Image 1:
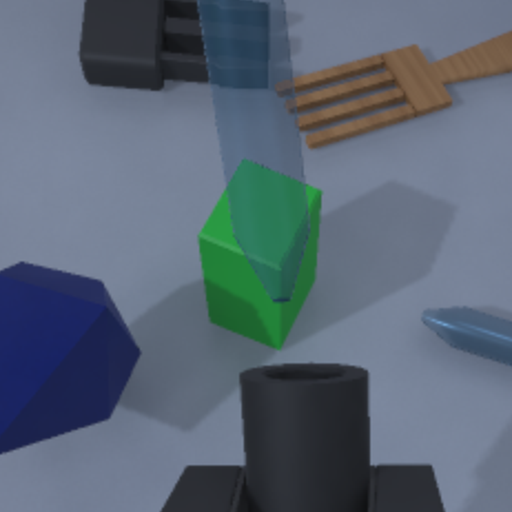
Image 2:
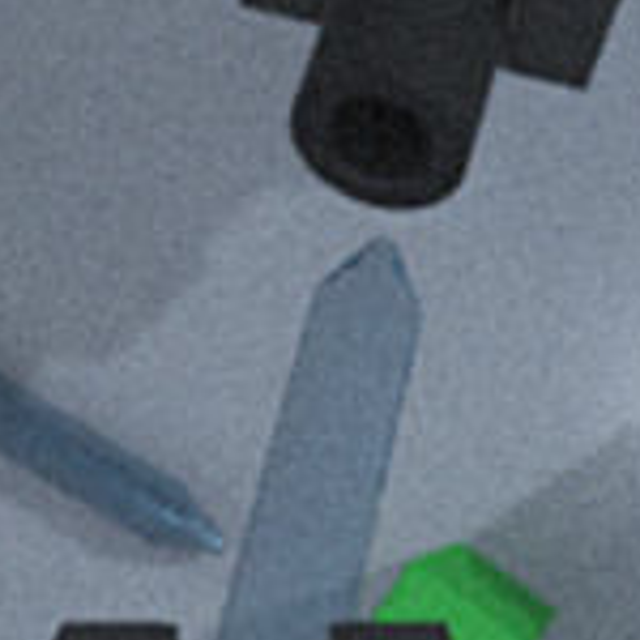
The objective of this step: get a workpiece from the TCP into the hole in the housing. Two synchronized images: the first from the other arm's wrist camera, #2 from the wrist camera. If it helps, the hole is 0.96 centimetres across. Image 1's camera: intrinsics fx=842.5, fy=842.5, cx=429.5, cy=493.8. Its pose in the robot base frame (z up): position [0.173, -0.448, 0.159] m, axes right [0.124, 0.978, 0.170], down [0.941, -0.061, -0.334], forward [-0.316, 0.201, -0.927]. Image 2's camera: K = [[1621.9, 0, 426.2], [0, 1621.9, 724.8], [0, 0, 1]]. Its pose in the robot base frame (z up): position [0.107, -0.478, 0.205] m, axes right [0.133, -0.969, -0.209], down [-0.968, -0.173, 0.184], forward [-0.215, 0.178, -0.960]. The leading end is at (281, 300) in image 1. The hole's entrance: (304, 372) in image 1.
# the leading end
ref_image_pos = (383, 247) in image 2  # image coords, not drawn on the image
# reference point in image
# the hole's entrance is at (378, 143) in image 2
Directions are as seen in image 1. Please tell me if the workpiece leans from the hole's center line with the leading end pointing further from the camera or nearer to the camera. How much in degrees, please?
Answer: further, 9°
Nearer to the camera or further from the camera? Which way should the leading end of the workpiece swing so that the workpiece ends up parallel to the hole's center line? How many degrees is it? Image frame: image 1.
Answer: nearer, 9°
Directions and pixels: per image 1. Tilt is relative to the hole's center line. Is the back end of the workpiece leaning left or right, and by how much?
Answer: Left, 5°
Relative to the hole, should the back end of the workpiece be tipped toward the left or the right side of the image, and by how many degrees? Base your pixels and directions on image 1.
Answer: Toward the right side, 5 degrees
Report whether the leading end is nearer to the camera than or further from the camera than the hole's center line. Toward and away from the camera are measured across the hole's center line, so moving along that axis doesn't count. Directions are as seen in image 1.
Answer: further
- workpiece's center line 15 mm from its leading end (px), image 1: (263, 170)
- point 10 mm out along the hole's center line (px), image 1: (301, 289)
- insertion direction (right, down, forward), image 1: [0.00, 0.95, 0.30]
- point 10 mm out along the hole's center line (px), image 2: (348, 233)
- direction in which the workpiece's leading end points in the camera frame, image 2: [0.15, -0.82, 0.55]
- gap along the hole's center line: 8.6 mm
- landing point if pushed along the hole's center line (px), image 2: (407, 170)
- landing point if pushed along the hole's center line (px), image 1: (284, 369)
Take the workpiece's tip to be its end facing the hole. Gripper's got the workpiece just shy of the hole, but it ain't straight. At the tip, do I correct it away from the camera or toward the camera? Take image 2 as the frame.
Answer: Toward
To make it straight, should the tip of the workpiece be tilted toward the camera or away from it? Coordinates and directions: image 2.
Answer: The tip should be tilted 10° toward the camera.
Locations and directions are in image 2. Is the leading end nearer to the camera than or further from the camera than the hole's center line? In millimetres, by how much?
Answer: further, 1.8 mm
